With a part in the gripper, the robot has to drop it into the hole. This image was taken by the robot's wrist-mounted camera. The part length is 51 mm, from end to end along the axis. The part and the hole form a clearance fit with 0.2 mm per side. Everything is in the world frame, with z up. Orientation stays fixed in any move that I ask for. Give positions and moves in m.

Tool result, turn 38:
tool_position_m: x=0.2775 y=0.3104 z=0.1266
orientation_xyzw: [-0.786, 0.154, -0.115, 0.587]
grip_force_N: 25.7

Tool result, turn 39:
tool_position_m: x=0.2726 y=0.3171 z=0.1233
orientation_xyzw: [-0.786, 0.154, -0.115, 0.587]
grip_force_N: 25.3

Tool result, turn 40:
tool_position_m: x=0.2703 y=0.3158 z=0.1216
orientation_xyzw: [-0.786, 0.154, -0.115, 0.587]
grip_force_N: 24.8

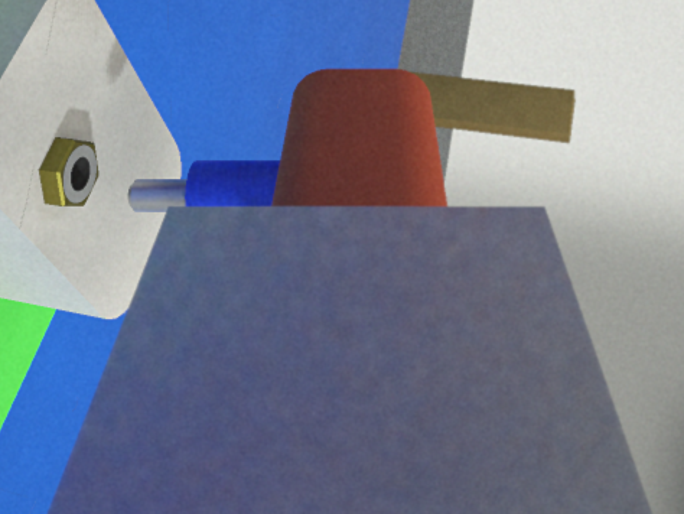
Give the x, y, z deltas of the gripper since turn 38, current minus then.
x=-0.0072 y=0.0054 z=-0.0050
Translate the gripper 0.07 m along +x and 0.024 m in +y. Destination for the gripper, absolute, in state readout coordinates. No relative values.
x=0.3403 y=0.3398 z=0.1216
